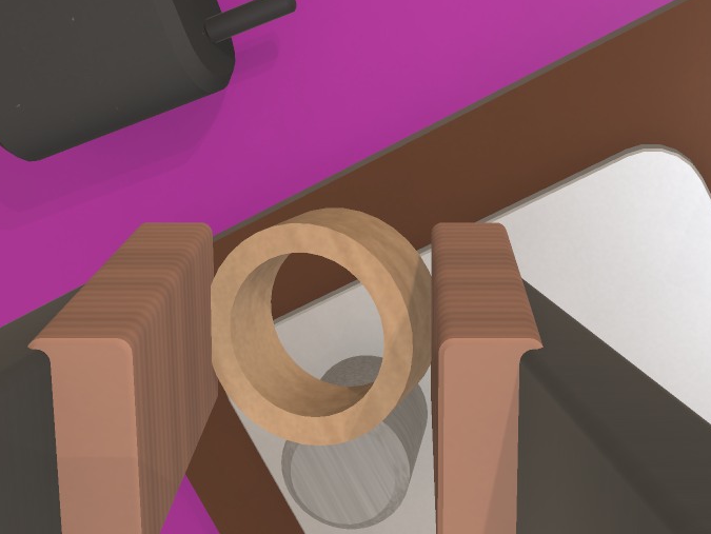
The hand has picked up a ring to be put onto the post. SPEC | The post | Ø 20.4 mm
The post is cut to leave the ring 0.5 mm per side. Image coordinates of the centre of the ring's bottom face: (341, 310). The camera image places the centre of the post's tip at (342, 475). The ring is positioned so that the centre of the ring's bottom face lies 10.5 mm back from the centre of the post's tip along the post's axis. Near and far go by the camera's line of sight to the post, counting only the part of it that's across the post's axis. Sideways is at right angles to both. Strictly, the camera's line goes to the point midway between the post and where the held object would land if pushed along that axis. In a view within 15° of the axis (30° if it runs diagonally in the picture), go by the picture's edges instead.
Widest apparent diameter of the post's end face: 107 px
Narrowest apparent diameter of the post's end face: 96 px
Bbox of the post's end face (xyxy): [291, 425, 394, 524]
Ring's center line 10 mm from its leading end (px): (311, 330)
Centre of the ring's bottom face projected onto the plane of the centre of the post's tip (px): (356, 286)
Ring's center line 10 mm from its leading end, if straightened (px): (324, 337)
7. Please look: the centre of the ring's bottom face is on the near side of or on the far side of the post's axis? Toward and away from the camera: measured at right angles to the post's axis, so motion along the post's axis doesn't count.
Near side
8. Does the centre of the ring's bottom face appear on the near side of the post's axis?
Yes
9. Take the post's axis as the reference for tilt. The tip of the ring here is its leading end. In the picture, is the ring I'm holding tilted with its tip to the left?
No
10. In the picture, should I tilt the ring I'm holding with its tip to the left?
Yes
